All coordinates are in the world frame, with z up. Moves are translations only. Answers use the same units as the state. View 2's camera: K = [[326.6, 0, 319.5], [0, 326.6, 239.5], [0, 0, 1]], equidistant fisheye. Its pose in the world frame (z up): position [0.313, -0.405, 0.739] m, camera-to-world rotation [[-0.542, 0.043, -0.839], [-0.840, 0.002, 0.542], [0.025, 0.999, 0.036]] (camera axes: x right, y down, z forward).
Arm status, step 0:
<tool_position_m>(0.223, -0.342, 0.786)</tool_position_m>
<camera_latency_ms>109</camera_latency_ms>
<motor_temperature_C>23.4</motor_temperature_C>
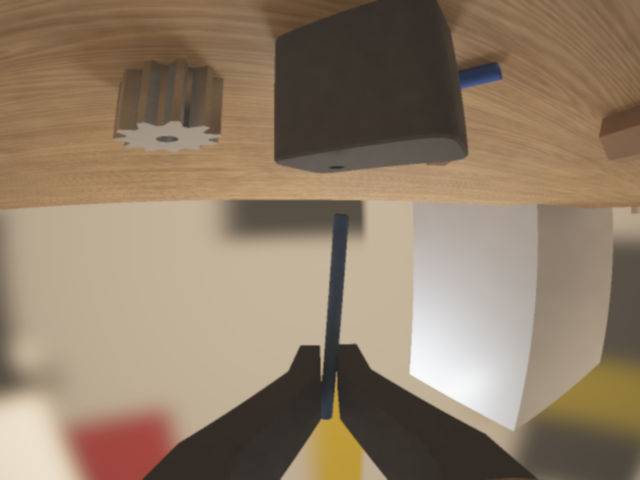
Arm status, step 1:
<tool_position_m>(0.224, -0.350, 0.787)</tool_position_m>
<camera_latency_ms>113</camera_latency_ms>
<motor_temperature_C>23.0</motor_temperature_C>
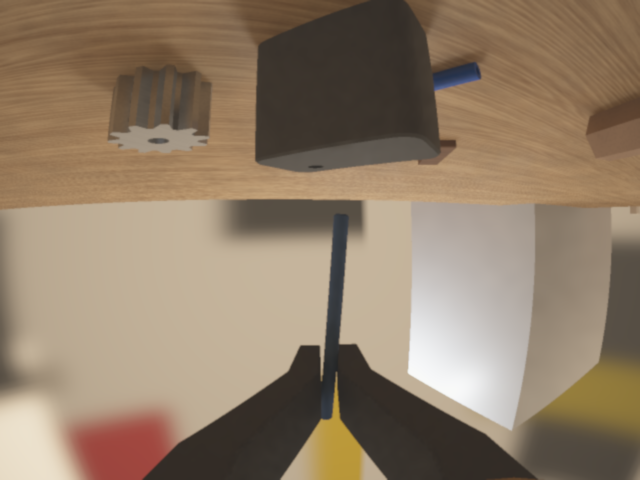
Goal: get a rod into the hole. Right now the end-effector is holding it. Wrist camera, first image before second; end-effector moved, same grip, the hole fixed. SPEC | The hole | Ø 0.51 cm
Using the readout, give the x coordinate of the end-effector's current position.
0.224
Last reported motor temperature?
23.0 C
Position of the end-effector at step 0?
(0.223, -0.342, 0.786)
